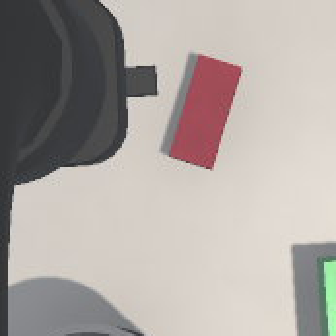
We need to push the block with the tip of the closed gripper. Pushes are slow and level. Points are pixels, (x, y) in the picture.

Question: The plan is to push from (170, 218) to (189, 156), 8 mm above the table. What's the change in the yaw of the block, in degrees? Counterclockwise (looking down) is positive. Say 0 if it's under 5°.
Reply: 0
